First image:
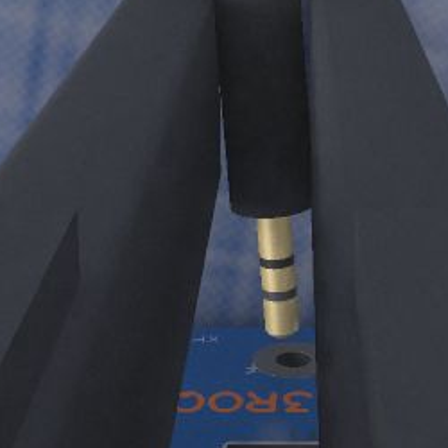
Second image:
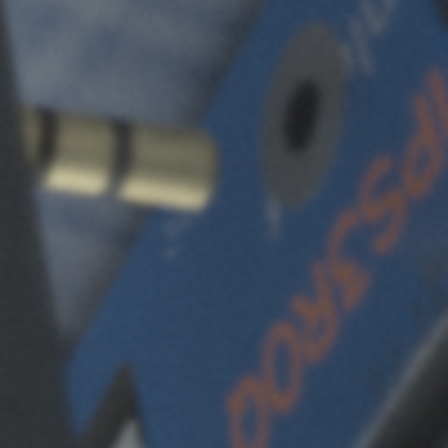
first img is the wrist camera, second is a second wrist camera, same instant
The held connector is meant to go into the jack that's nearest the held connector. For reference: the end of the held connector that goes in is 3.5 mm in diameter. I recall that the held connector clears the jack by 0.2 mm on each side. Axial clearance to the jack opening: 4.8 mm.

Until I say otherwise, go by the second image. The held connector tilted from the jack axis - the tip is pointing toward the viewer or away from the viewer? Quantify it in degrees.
toward, 3 degrees
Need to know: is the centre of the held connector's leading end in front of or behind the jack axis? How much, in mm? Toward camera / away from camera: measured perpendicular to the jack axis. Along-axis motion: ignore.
in front, 2 mm
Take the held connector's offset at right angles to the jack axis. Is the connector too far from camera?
No
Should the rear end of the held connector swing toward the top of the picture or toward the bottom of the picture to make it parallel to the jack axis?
up
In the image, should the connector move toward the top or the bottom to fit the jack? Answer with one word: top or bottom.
top
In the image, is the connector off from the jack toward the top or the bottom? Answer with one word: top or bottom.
bottom
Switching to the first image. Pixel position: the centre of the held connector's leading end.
(282, 332)
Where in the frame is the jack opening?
(293, 359)
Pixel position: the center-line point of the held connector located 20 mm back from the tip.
(268, 147)
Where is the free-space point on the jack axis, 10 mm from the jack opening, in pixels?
(293, 271)
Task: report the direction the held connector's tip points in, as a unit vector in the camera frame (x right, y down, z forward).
[0.07, 0.98, 0.21]
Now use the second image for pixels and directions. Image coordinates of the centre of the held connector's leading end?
(210, 170)
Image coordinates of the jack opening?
(302, 115)
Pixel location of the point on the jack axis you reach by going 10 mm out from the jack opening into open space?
(101, 73)
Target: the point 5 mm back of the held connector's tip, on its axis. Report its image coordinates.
(104, 155)
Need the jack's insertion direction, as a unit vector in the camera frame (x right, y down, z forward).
[0.96, 0.21, 0.16]
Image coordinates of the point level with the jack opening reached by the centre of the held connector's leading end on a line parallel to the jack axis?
(309, 191)
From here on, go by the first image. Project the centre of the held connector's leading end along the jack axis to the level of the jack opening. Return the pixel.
(282, 376)
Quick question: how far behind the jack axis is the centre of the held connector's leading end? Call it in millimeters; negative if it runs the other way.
-4
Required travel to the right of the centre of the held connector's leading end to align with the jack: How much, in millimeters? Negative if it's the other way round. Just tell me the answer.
1
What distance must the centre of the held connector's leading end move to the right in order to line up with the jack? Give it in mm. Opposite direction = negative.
1
